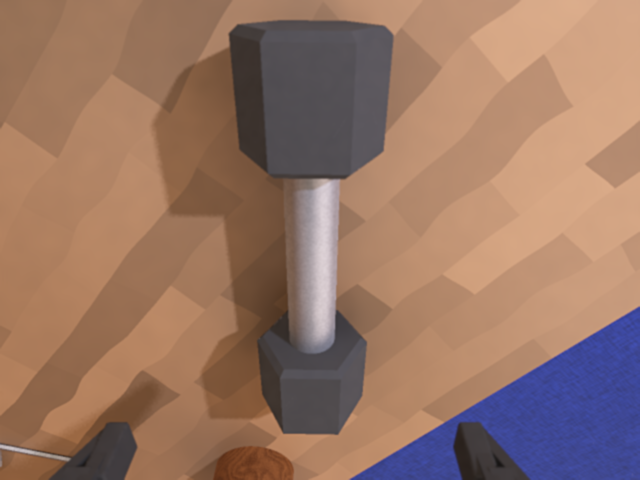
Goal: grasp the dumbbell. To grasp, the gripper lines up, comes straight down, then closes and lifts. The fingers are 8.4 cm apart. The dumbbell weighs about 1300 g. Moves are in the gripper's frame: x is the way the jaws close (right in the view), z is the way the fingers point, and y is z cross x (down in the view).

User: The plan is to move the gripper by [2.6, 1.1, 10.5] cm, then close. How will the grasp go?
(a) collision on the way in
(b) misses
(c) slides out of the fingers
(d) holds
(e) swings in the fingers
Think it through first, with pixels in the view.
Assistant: Open fingertips: [276, 253] and [449, 251]
Their height above the table: 2.0 cm
Way in: clear.
The fingers overlap it by 1.8 cm from their tips.
Width at the pads: 2.3 cm
Once gripped, the pads press on it head-on.
Weight: about 1300 g
Center of mass: [311, 258], 0.2 cm horizontally from the middle of where it's gripped
The pads can hold that.
Answer: d

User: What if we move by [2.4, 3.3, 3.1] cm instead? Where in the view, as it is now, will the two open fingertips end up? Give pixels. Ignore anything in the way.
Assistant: [253, 413] and [485, 413]

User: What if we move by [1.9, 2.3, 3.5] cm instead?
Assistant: [238, 386] and [474, 386]
